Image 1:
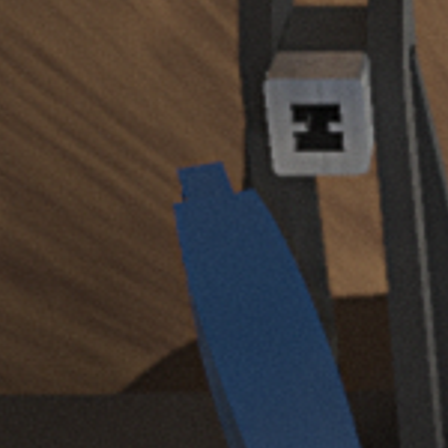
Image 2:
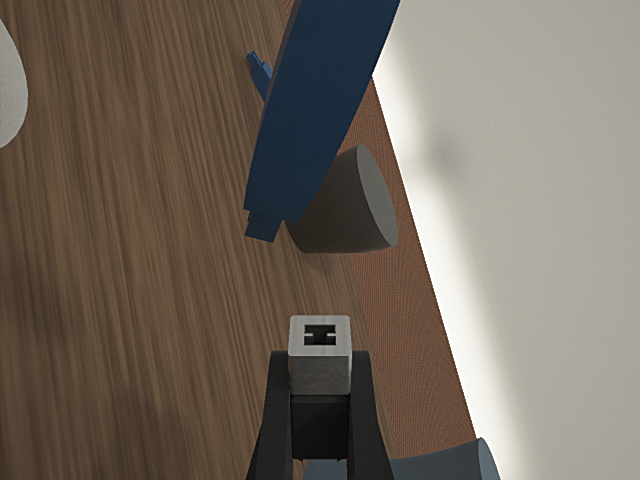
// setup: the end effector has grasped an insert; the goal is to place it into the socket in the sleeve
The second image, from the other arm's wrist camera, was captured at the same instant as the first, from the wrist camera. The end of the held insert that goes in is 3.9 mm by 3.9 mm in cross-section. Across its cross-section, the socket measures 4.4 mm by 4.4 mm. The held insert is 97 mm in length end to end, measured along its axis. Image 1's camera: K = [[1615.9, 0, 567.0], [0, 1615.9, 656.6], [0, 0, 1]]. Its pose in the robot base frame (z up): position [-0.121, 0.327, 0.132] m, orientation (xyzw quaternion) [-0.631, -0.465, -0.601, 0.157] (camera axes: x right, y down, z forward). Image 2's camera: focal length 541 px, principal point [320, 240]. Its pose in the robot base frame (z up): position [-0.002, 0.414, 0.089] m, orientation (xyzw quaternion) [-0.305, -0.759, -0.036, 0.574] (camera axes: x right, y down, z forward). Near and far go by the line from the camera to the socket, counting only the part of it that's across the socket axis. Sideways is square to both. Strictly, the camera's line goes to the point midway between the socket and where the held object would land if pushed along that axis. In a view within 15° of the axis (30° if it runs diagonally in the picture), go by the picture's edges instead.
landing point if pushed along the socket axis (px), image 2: [266, 327]
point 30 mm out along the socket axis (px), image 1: [281, 266]
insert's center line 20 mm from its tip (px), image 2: [304, 109]
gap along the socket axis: 17.0 mm
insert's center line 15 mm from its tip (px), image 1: [243, 300]
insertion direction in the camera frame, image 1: [-0.03, -0.62, 0.78]
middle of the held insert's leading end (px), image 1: [202, 182]
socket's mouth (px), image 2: [319, 334]
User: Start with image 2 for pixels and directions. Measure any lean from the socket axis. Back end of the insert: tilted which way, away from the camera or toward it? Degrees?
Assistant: Toward the camera, 18.4°
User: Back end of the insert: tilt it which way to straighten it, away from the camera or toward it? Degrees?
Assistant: Away from the camera, 18.4°
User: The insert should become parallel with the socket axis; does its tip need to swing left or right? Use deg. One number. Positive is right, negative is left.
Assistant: 17.3
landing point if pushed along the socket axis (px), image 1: [229, 111]
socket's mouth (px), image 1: [317, 127]
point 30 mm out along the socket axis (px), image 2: [319, 141]
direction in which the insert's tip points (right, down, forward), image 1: [-0.34, -0.78, 0.53]
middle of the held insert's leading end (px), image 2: [260, 229]
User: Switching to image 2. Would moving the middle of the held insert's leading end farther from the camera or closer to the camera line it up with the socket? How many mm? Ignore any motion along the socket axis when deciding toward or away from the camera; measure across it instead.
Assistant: 2.1 mm closer
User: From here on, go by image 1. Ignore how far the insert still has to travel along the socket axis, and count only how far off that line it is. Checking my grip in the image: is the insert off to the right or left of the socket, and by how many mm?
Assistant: Left, 8.0 mm
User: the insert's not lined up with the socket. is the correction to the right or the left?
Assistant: to the right
